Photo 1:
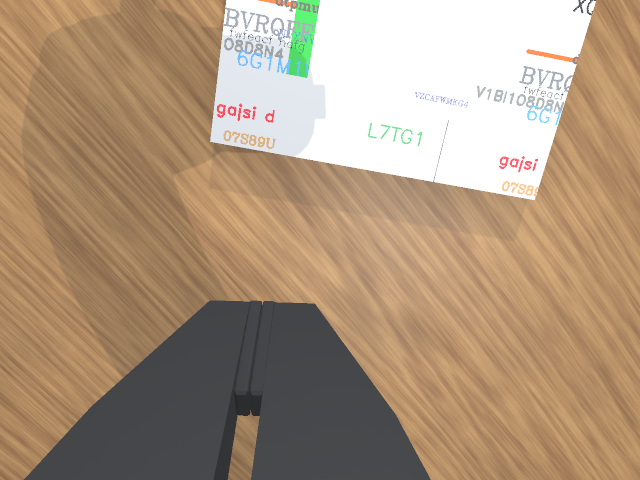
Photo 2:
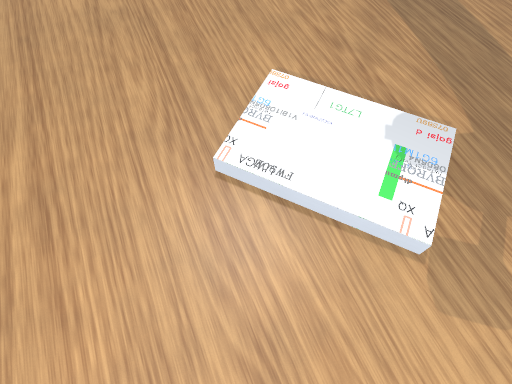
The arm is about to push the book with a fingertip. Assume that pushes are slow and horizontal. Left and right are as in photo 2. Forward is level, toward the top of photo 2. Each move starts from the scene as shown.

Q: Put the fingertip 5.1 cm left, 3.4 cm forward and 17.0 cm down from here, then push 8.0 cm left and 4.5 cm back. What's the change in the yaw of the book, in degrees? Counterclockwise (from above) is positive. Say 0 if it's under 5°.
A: 29

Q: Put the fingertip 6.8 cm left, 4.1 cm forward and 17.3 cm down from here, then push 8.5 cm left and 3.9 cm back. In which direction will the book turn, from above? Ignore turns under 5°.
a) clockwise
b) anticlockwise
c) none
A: b

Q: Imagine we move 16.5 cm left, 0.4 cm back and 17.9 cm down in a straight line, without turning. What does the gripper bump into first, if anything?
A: The book
